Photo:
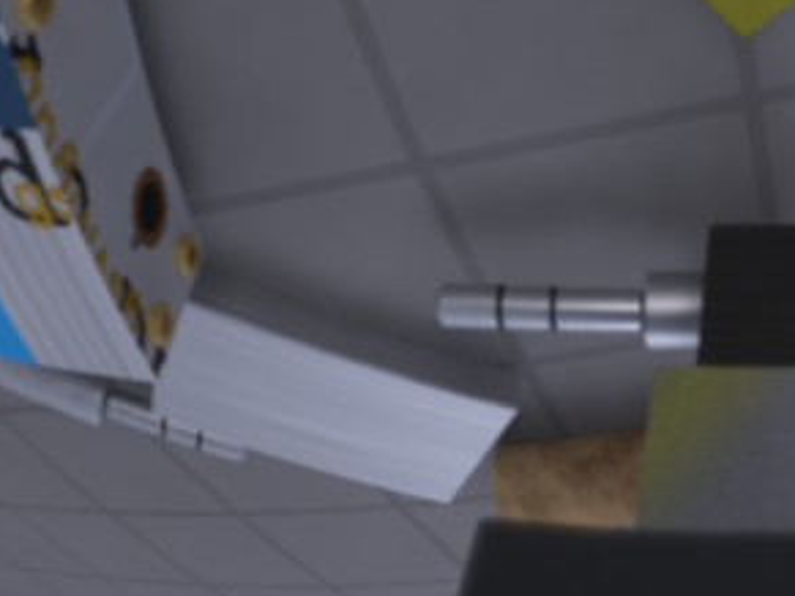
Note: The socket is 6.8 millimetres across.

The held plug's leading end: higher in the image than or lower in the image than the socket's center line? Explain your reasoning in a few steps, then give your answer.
Tip at [439, 304], socket at [150, 207]
Gap along the axis ≈ 36.6 mm
Pushed straight in, it lands at [207, 290]
Its miss has a component of 77.9 px toward the bottom of the picture
Scale that way ≈ 7.29 px/mm
Offset = 77.9 / 7.29 = 10.7 mm
Final answer: Lower

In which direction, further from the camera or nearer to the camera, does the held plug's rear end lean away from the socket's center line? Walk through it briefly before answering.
If it were straight, the held plug would be seen about 81° from end-on
It's seen about 76° from end-on
Its rear end leans 81 - 76 = 5° nearer to the camera, so its tip points further from the camera
Final answer: Nearer

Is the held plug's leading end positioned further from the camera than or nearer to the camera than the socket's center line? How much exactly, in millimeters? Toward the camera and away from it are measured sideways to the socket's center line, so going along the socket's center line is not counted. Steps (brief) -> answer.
Tip at [439, 304], socket at [150, 207]
Gap along the axis ≈ 36.6 mm
Pushed straight in, it lands at [207, 290]
Its miss has a component of 59.4 px further from the camera
Scale that way ≈ 2.98 px/mm
Offset = 59.4 / 2.98 = 19.9 mm
Final answer: 19.9 mm further

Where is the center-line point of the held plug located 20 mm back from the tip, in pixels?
[576, 309]

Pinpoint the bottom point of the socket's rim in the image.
[149, 234]

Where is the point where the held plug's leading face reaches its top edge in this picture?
[439, 288]

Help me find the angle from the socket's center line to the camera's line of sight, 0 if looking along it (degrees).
62
